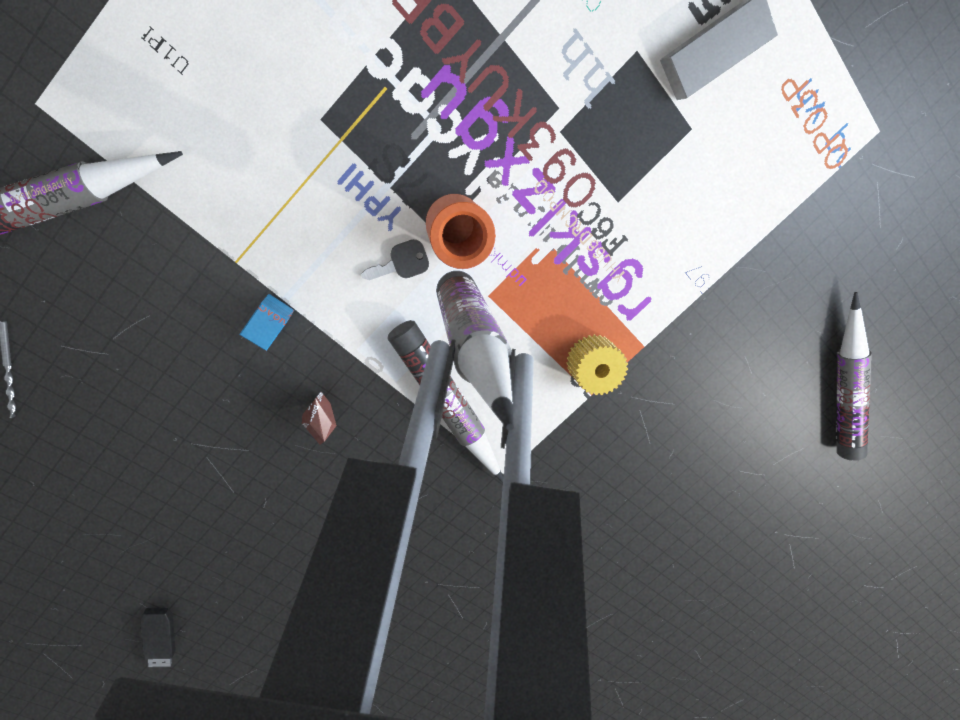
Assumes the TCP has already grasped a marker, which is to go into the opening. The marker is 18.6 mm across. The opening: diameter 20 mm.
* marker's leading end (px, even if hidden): (456, 289)
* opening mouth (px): (463, 236)
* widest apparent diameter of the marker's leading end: 36 px
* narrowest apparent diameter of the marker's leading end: 35 px
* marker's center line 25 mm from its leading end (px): (462, 305)
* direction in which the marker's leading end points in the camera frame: [-0.15, -0.38, 0.91]

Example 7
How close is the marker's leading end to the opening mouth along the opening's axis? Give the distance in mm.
Can't tell exactly when looking along the axis: about 8 to 35 mm. A look from the side would help.
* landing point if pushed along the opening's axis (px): (452, 279)

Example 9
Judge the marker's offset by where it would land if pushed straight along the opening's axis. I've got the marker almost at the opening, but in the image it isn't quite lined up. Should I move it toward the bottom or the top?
top

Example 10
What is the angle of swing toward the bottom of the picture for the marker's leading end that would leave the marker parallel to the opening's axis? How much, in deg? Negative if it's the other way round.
0.0
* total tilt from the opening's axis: 0.0°
